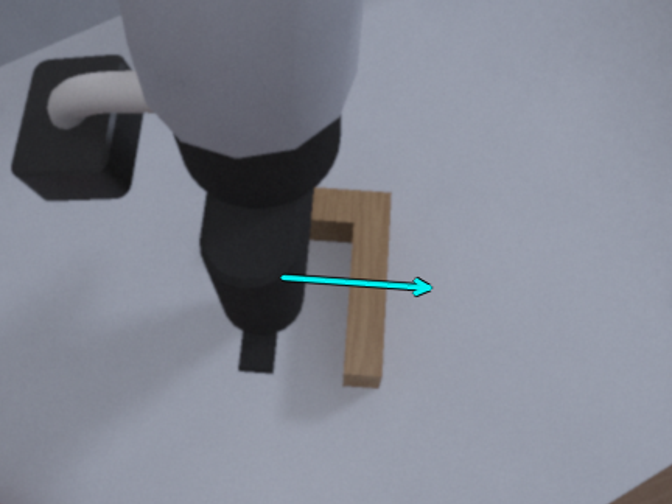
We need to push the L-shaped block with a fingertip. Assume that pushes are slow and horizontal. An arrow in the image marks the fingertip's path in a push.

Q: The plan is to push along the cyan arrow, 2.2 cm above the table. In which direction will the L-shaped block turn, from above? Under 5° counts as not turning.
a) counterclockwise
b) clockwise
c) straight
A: a

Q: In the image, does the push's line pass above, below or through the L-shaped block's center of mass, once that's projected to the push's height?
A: Below it

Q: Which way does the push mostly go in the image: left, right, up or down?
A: right

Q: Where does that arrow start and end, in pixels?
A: From [283, 277] to [428, 287]
